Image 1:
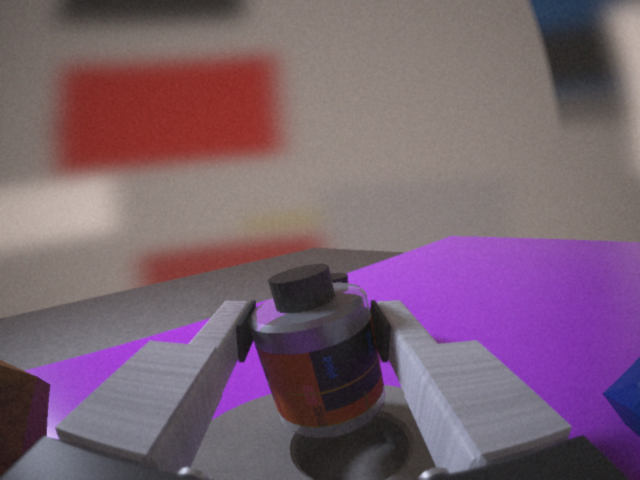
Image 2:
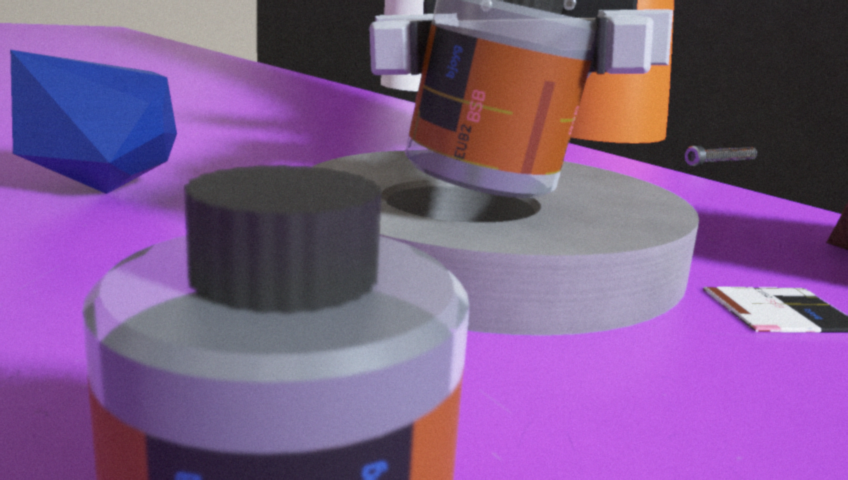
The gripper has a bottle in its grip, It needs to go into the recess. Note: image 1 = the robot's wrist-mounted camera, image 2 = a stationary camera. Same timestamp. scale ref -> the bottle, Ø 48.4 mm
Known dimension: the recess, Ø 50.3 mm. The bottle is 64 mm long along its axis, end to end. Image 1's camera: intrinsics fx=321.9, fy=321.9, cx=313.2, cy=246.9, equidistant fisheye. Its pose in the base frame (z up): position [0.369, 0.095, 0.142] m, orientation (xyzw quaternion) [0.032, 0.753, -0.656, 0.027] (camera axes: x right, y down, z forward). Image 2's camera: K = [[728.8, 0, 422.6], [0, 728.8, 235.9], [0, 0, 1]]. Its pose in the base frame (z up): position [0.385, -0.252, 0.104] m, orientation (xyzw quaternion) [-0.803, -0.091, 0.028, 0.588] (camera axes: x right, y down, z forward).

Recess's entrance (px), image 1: (351, 442)
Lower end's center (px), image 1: (332, 404)
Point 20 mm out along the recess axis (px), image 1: (350, 408)
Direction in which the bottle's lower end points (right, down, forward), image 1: [0.23, 0.96, 0.14]
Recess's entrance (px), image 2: (460, 198)
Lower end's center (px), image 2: (479, 173)
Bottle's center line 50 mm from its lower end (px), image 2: (518, 11)
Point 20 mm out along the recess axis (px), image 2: (465, 140)
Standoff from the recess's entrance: 12.5 mm
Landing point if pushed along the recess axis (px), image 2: (475, 211)
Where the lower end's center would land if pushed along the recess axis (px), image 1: (334, 425)
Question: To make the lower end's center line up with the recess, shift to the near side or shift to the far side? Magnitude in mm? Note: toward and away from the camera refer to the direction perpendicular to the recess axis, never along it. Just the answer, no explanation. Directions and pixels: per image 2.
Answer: Far side, 14.5 mm
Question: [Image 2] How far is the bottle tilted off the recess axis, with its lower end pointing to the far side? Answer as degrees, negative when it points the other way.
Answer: 1
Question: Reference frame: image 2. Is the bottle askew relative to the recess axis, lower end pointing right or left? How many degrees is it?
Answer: Left, 9°
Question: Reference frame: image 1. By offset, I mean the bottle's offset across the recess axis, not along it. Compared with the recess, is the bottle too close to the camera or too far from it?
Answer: Too far
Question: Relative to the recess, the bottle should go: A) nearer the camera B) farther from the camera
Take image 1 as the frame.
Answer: A
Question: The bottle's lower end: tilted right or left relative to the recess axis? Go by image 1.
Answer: Right
